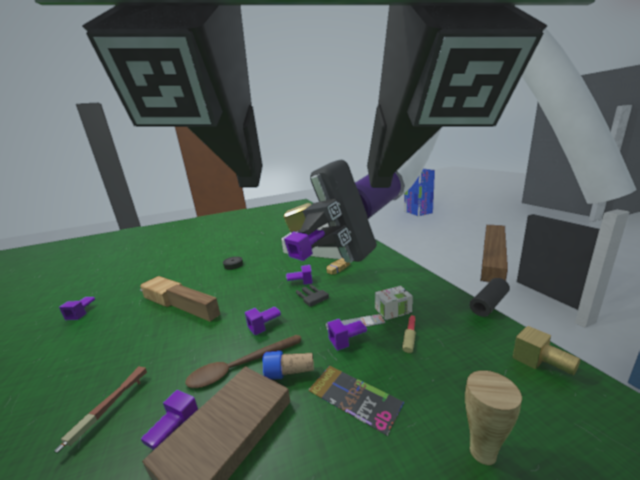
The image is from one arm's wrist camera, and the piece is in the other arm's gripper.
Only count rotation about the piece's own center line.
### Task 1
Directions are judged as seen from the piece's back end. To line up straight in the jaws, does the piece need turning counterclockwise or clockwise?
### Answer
Clockwise
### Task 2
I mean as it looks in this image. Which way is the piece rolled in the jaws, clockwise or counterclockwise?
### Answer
Clockwise
